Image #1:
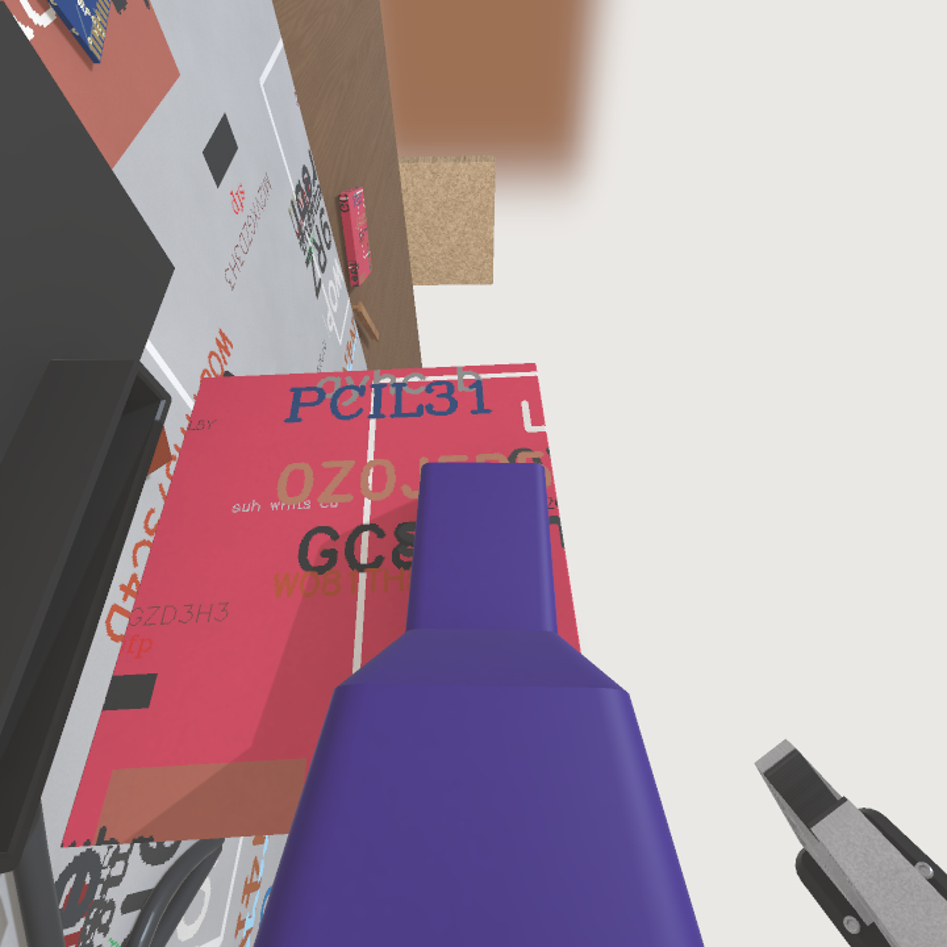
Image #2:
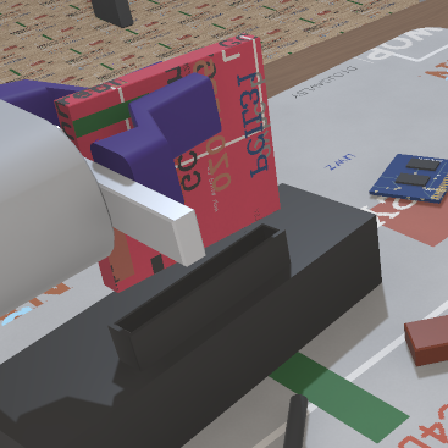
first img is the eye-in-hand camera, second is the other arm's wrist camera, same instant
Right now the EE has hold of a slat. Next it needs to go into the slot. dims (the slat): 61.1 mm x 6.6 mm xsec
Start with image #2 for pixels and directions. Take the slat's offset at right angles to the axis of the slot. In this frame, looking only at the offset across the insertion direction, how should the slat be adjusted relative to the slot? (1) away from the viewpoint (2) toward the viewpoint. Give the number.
2
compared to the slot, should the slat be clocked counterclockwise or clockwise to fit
counterclockwise
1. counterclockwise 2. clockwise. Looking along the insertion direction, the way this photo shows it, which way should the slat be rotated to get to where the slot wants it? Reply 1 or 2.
1
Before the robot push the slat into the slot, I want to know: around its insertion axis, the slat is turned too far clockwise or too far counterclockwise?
Too far clockwise
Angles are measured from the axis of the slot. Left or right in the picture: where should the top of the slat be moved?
Left
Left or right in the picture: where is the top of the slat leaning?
Right
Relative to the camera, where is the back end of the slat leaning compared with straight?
Away from the camera
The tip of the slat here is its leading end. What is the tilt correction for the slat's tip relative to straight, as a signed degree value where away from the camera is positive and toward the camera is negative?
+2°
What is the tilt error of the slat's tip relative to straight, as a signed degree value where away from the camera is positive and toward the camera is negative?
-2°
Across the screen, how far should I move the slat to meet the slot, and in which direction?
1 mm to the left
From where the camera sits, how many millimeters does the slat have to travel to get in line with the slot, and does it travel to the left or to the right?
1 mm, to the left
